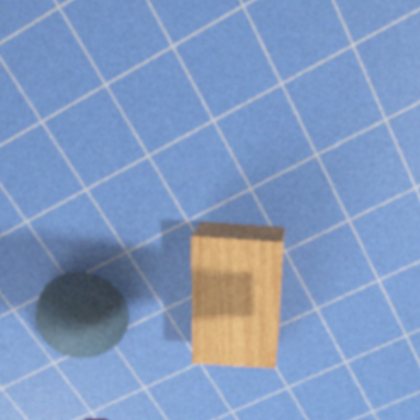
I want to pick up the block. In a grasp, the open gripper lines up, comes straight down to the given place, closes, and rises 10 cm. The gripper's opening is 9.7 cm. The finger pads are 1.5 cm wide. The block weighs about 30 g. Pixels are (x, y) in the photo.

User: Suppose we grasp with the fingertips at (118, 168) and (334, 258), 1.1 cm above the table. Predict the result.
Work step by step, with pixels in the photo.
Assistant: Way in: clear.
The fingers overlap it by 1.2 cm from their tips.
They meet a corner or a slope.
That's too steep for friction to hold.
Answer: It slips out as the fingers close.
